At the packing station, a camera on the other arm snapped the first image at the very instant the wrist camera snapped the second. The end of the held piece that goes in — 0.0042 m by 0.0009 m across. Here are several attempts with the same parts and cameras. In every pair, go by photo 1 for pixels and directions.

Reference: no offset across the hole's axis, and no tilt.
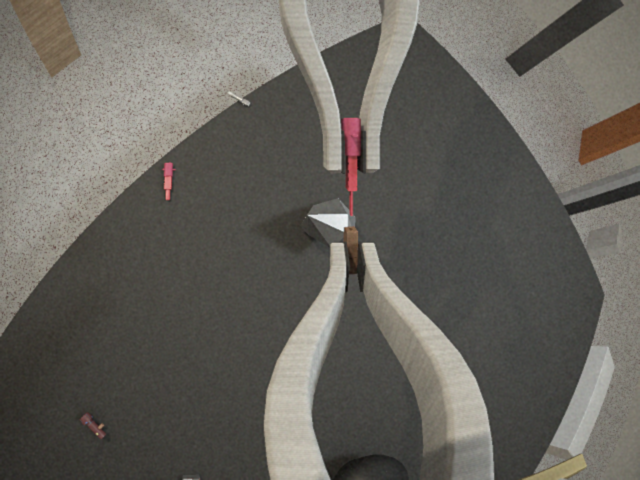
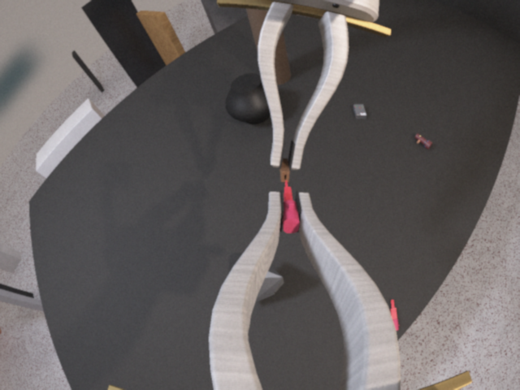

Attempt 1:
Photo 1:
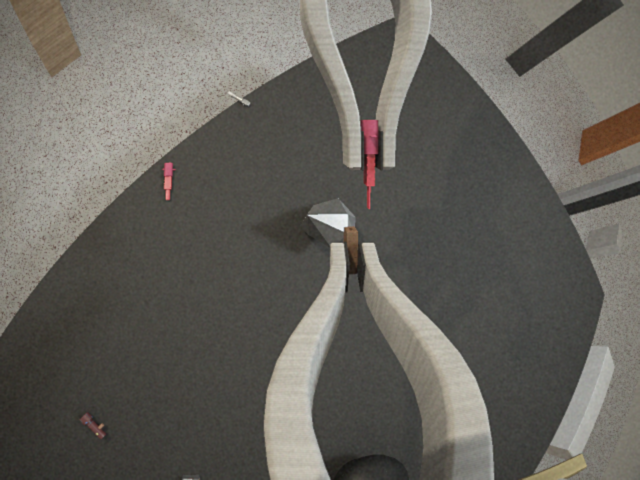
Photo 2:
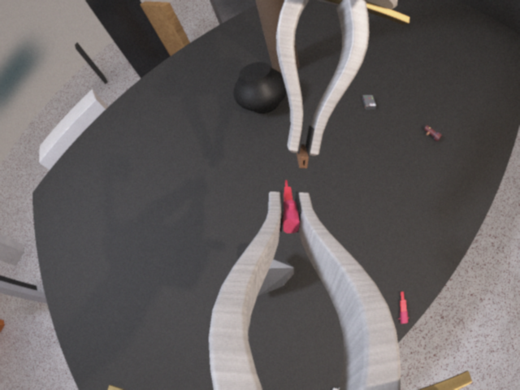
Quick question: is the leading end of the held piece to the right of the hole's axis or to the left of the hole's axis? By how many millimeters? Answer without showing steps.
Right, 9.2 mm

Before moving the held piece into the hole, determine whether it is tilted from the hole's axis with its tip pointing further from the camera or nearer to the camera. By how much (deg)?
Further, 2°

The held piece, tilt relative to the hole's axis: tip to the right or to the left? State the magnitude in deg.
0°

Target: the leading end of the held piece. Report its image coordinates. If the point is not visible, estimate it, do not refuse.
(368, 208)

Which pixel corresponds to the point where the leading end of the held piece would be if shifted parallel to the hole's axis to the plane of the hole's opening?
(368, 220)

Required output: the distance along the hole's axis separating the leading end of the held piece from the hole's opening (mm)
7.3 mm
